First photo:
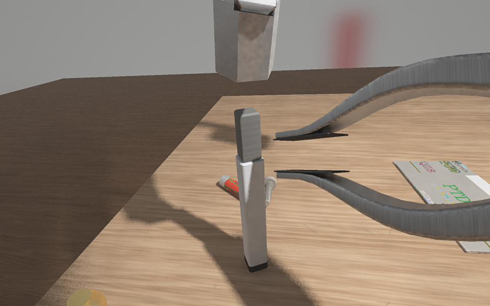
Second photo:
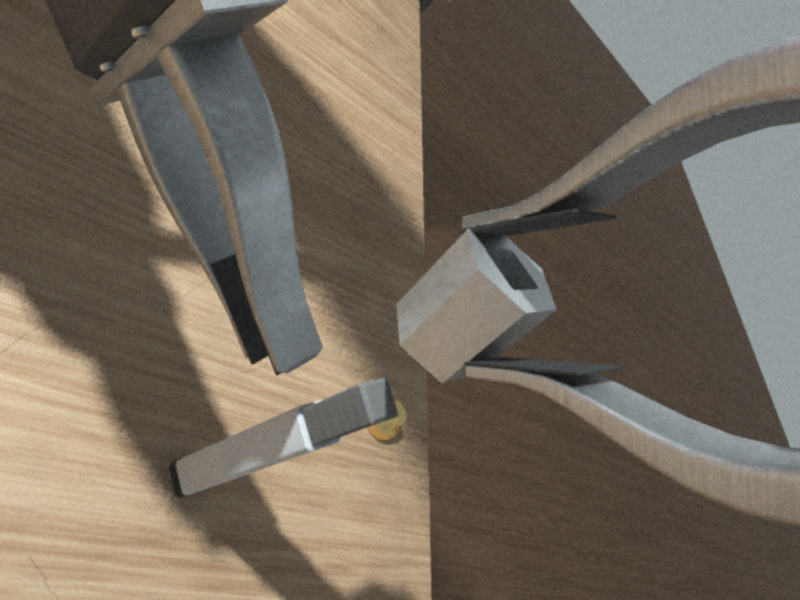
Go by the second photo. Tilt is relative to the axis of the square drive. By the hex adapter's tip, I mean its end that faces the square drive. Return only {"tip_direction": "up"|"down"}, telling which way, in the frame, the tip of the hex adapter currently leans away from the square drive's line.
{"tip_direction": "down"}
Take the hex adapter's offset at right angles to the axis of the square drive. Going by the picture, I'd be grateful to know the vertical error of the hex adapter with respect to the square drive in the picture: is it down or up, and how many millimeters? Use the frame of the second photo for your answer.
Up, 9.7 mm
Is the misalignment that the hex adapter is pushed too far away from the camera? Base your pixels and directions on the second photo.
Yes
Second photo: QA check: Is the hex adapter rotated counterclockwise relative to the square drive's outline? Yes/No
No
